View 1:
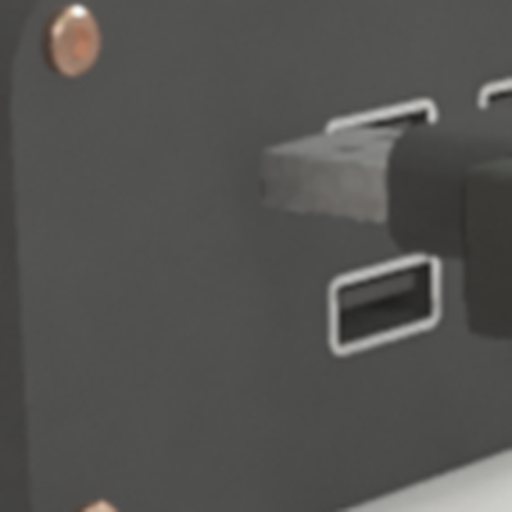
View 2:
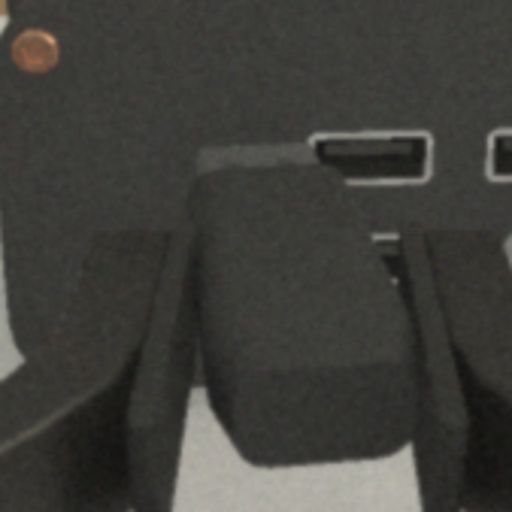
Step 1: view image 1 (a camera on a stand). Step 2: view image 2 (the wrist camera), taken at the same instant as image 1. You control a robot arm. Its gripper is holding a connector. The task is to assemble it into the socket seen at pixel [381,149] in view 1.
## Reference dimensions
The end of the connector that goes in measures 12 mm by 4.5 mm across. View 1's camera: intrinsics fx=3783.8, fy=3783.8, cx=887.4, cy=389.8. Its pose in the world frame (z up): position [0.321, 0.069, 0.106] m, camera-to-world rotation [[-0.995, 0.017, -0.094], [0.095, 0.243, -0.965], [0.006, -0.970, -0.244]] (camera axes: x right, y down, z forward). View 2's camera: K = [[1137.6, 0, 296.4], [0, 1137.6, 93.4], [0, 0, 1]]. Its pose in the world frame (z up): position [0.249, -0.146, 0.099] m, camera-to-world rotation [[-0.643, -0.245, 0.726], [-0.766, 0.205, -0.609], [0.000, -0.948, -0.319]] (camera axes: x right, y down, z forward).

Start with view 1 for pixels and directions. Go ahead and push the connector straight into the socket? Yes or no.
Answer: No. Tilt the connector's rear end 3.8 deg closer to the camera, pivoting on its leading end. Move the connector 2.1 mm up in the image and 12.6 mm farther from the camera. Then guide it straight in.
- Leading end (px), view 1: [306, 167]
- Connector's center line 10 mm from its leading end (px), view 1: [418, 177]
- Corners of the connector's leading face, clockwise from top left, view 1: [258, 150], [351, 125], [353, 183], [260, 210]
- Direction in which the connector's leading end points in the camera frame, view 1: [-0.89, -0.10, 0.44]
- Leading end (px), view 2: [254, 164]
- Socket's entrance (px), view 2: [370, 158]
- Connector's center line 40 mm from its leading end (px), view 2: [311, 363]
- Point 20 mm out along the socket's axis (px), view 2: [397, 238]
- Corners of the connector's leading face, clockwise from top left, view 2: [197, 146], [310, 141], [310, 180], [198, 186]
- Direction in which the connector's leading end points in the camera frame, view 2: [-0.14, -0.31, 0.94]
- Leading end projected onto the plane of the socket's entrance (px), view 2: [253, 153]
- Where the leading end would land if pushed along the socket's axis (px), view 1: [276, 163]
